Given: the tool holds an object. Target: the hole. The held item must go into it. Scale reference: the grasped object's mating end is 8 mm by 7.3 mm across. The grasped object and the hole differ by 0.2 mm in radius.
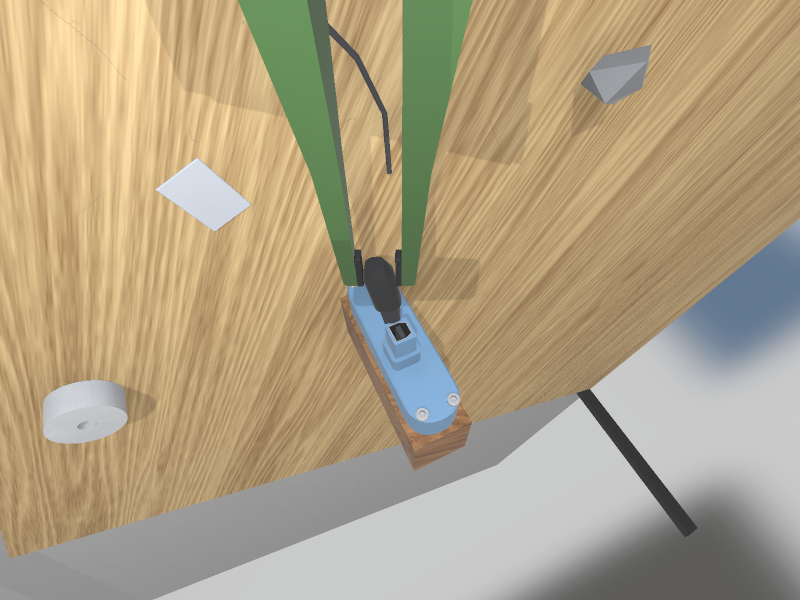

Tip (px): (392, 315)
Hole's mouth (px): (400, 330)
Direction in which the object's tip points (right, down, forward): [0.17, 0.54, 0.83]
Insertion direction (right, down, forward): [0.03, 0.57, 0.82]
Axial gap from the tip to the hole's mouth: 2.0 mm
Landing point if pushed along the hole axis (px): (393, 318)
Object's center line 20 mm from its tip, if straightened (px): (391, 290)
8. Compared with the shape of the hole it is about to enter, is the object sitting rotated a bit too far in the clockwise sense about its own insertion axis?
Yes
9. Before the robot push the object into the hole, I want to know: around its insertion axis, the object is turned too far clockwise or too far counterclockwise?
Too far clockwise
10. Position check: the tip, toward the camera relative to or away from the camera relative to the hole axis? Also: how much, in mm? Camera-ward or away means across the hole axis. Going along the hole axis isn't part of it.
7.0 mm away
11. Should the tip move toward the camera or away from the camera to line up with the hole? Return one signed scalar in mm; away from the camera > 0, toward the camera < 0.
-7.0
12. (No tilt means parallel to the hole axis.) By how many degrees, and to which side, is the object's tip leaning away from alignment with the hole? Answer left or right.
8 degrees, right
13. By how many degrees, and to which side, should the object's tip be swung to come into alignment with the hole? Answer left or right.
8 degrees, left
